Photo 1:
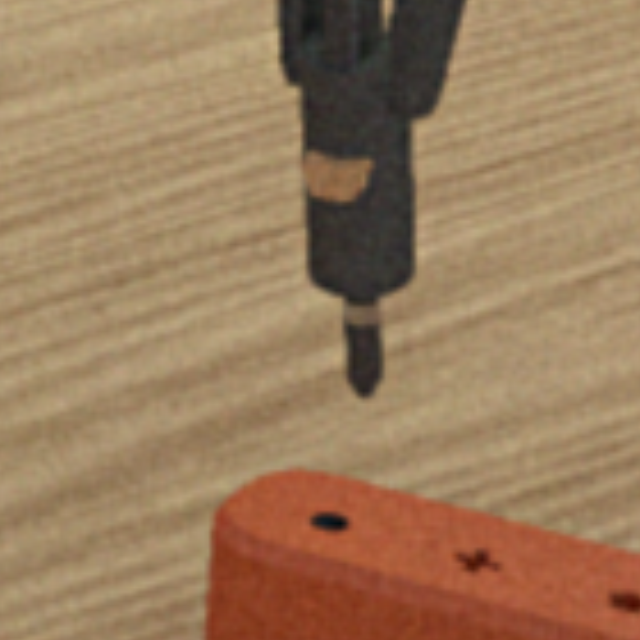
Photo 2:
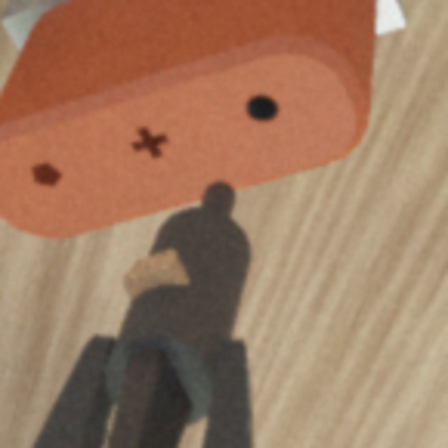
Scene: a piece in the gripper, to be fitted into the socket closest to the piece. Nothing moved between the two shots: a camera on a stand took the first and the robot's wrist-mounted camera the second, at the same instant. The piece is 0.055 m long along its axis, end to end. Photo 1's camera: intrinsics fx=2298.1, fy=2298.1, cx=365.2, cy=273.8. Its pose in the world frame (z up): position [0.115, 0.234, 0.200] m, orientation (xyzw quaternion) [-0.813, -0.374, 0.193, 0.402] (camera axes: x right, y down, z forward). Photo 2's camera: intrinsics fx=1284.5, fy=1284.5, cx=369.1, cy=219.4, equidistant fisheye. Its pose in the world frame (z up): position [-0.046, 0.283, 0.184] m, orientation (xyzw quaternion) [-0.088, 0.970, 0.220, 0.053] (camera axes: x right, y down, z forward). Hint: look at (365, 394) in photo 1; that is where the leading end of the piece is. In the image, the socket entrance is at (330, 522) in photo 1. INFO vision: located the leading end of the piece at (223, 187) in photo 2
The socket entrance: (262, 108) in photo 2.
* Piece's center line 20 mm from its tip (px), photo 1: (360, 217)
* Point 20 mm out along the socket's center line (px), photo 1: (346, 344)
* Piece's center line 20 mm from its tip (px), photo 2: (193, 280)
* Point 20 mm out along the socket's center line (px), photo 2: (242, 211)
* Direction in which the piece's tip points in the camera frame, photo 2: [0.05, -0.50, 0.87]
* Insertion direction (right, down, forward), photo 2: [0.05, -0.64, 0.77]
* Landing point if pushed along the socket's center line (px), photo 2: (240, 109)
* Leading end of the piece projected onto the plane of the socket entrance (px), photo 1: (351, 532)

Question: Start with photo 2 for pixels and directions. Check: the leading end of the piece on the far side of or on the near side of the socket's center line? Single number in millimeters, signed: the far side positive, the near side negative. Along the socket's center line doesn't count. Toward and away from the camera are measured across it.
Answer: 1

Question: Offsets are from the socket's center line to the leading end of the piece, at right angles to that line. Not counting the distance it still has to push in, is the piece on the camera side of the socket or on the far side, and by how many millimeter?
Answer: On the far side, 1 mm.

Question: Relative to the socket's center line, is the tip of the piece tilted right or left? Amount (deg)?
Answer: 3° right

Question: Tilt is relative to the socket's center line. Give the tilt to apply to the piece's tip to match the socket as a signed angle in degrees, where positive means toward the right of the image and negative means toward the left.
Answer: -3°

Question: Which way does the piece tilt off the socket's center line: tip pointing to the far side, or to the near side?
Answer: Far side

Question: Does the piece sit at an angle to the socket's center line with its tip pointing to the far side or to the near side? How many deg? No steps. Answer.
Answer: 10° to the far side

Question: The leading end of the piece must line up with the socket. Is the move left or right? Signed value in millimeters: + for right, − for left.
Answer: 3

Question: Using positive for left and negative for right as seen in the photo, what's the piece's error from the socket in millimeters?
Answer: +3 mm

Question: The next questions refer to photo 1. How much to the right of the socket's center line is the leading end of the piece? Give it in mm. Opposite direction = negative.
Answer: 2

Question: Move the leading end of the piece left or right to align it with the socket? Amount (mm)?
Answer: 2 mm left
